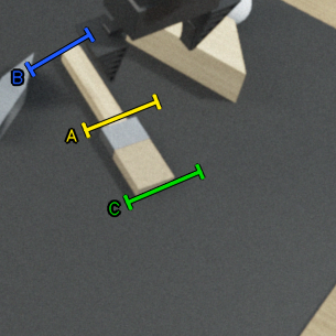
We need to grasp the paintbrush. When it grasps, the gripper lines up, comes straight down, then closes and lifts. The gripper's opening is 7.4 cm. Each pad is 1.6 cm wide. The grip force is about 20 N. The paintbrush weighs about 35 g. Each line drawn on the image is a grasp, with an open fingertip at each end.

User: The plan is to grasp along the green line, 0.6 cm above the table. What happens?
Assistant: It's held firmly, and lifts cleanly.
